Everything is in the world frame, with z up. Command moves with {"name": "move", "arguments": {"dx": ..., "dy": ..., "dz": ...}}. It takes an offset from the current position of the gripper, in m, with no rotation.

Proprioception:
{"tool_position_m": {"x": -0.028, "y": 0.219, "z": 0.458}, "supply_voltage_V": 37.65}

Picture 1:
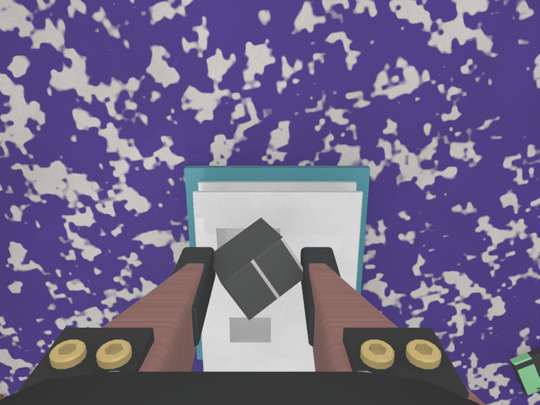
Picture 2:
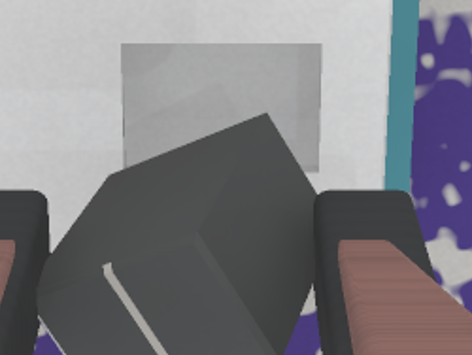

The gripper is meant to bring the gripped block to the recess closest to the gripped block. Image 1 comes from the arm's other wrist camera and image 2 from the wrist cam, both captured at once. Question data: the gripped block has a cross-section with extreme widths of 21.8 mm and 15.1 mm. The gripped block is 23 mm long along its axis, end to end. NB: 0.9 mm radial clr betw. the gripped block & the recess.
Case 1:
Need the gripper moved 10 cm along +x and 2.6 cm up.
{"name": "move", "arguments": {"dx": 0.100, "dy": 0.000, "dz": 0.026}}
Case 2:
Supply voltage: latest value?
37.65 V
